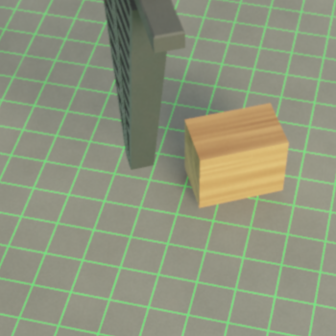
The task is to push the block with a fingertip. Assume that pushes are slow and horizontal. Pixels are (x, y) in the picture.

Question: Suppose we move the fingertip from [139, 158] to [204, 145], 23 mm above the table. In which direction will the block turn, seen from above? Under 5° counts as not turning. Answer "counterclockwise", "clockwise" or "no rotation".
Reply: no rotation
